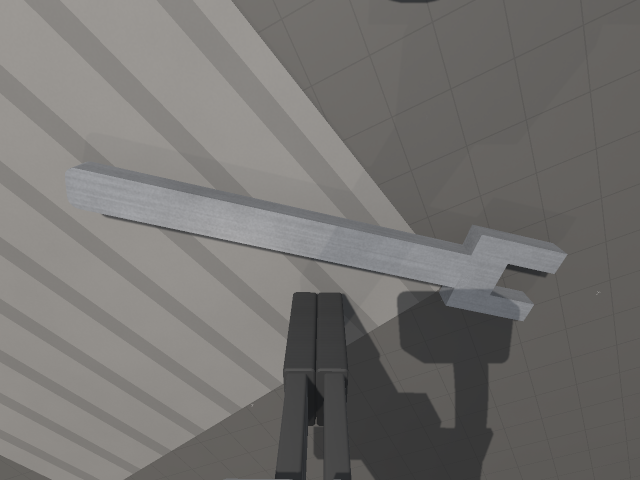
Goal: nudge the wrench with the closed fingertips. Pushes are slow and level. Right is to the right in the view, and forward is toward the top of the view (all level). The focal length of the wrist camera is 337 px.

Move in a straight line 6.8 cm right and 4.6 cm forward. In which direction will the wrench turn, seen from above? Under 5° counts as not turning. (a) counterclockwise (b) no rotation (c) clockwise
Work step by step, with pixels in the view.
The push goes from (317, 317) to (512, 214).
In the view, it goes mostly right.
The center of mass is at (343, 241).
The push's line passes below the center of mass.
Pushing right, below the center of mass, turns it counterclockwise.
Answer: a
